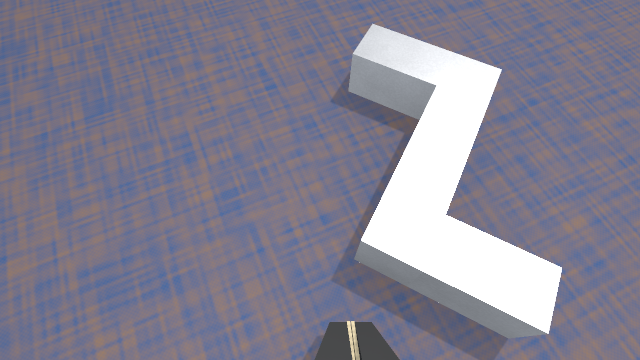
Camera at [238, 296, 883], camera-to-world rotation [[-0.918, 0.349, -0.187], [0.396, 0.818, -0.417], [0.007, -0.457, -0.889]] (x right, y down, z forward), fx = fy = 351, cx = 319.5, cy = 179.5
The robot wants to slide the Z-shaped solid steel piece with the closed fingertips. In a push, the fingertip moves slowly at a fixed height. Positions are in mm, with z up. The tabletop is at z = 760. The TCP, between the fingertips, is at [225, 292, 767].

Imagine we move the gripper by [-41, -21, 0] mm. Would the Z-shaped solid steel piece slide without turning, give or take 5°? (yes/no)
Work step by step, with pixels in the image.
The push goes from [350, 328] to [429, 219].
In the image, it goes mostly up.
The center of mass is at [431, 159]. Projected to the push's height, it's at [428, 164].
The push's line passes right of the center of mass.
Pushing up, right of the center of mass, turns it counterclockwise.
Answer: no

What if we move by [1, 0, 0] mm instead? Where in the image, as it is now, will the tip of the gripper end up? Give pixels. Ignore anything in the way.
[347, 330]
